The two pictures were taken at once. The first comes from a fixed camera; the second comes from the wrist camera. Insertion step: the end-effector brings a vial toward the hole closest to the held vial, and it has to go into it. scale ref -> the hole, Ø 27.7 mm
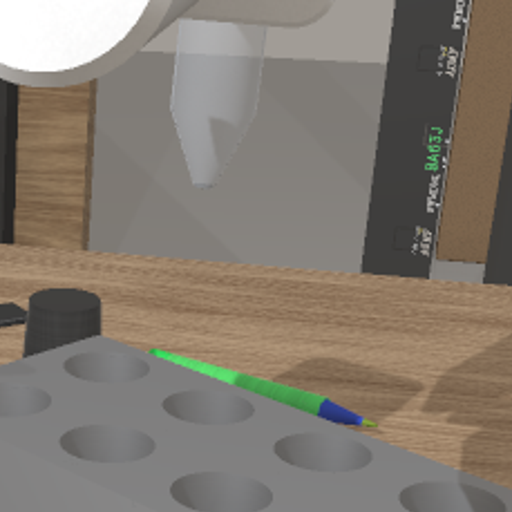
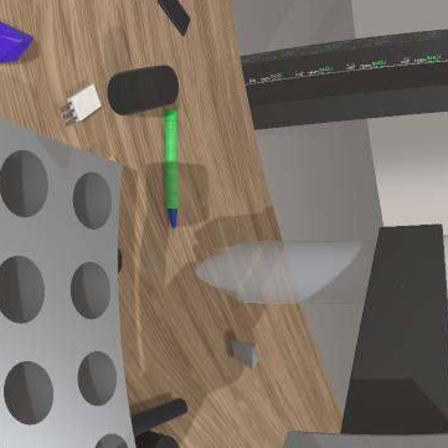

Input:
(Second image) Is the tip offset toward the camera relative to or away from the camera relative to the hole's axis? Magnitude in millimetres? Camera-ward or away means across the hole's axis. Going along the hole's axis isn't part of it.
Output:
4.1 mm away
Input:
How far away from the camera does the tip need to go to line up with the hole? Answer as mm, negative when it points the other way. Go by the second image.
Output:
-4.1
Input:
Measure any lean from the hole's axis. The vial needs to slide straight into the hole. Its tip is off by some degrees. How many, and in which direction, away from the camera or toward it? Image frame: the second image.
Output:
3 degrees, toward the camera.
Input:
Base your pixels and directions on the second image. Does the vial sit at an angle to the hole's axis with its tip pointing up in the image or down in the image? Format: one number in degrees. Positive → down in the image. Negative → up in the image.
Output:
0
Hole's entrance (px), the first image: (208, 407)
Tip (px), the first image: (203, 186)
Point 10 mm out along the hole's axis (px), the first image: (210, 376)
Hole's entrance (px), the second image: (91, 290)
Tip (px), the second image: (199, 270)
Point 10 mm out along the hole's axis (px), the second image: (104, 292)
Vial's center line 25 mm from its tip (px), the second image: (251, 272)
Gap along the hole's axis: 64.7 mm
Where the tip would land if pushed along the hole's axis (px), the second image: (97, 263)
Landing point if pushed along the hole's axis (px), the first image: (187, 390)
